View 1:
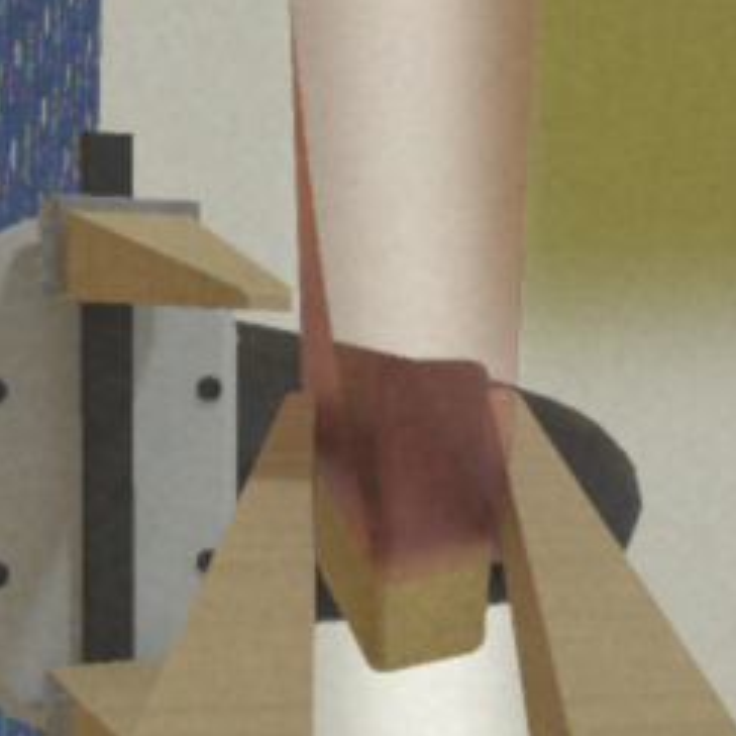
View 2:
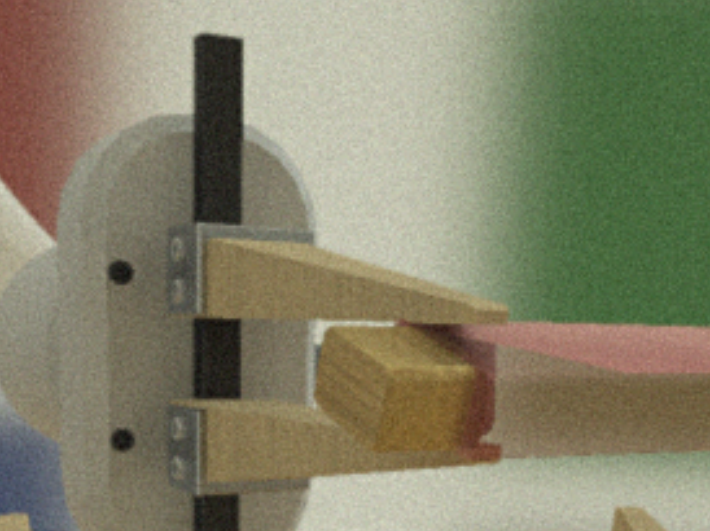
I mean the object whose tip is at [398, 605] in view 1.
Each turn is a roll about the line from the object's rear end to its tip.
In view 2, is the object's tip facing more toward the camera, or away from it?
toward
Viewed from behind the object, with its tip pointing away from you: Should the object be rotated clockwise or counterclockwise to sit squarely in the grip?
clockwise
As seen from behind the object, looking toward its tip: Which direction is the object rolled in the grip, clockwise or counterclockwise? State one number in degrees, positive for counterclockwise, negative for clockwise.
17
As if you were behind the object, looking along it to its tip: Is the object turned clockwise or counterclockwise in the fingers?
counterclockwise
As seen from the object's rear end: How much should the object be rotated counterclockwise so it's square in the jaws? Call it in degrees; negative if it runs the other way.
-17
